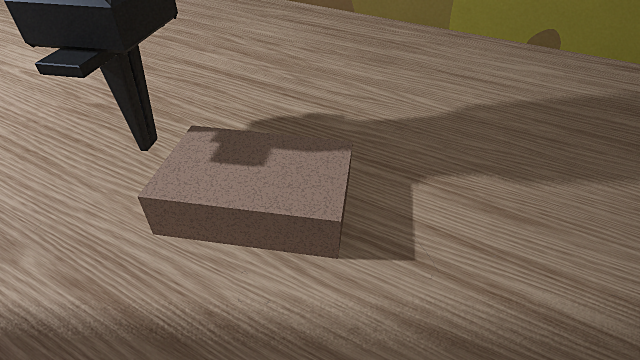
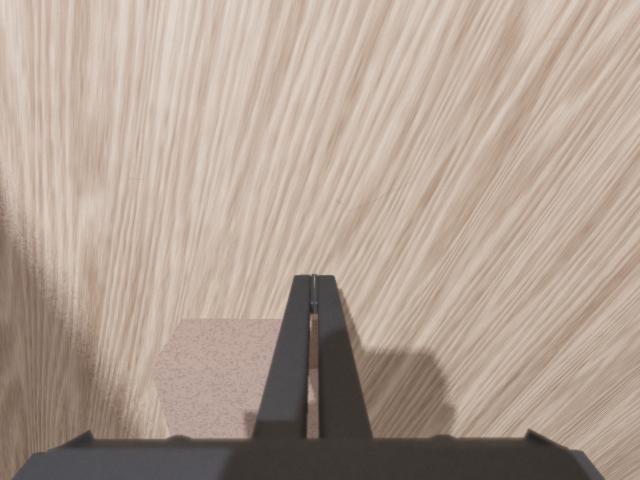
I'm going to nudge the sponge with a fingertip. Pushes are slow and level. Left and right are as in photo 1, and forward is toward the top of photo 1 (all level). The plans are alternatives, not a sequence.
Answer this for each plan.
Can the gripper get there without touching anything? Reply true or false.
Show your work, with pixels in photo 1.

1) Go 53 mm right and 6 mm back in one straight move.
Path of the gripper's tip: [149, 145] to [228, 151]
Height above the table: 13 mm to 13 mm
After 28 mm, a finger hits the sponge at [185, 134].
Answer: false

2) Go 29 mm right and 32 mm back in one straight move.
Path of the gripper's tip: [149, 145] to [180, 176]
Height above the table: 13 mm to 13 mm
After 36 mm, a finger hits the sponge at [168, 157].
Answer: false

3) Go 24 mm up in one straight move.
Path of the gripper's tip: [149, 145] to [138, 113]
Height above the table: 13 mm to 38 mm
Nothing is in the way.
Answer: true

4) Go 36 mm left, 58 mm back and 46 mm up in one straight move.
Path of the gripper's tip: [149, 145] to [1, 137]
Height above the table: 13 mm to 59 mm
Nothing is in the way.
Answer: true

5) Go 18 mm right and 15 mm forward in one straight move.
Path of the gripper's tip: [149, 145] to [182, 133]
Height above the table: 13 mm to 13 mm
Nothing is in the way.
Answer: true
